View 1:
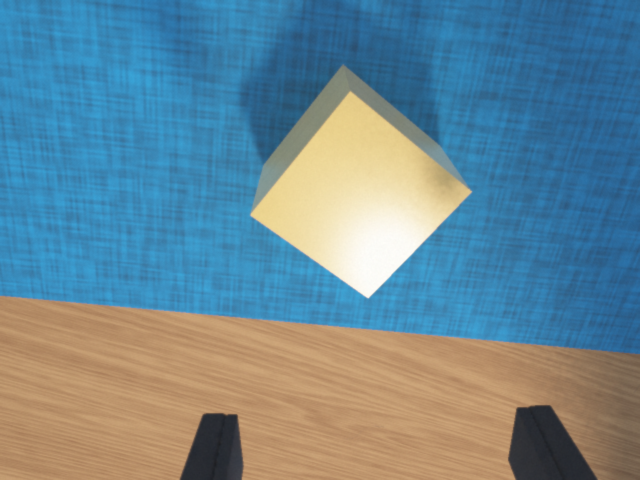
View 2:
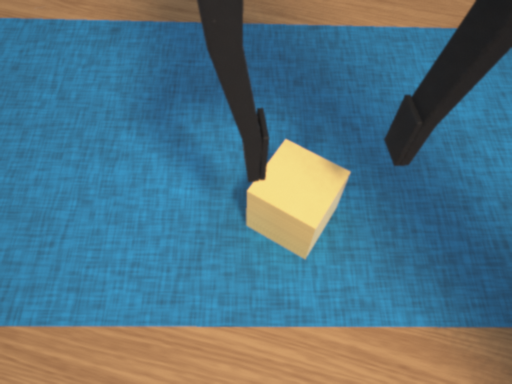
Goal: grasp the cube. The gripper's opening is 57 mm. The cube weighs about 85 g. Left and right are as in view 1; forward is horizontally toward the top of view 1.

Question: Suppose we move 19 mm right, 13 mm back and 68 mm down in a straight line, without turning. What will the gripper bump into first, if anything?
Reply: Nothing
